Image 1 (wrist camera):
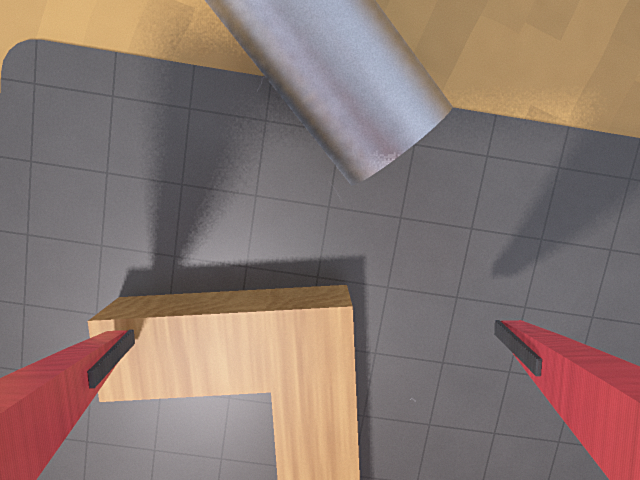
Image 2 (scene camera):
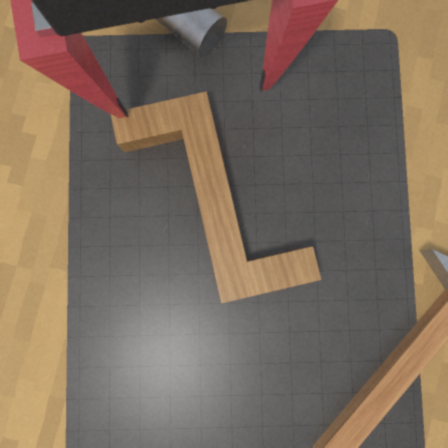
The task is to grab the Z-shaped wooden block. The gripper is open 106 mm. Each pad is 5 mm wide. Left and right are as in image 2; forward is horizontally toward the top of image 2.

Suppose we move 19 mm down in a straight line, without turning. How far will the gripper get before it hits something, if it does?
About 1 mm
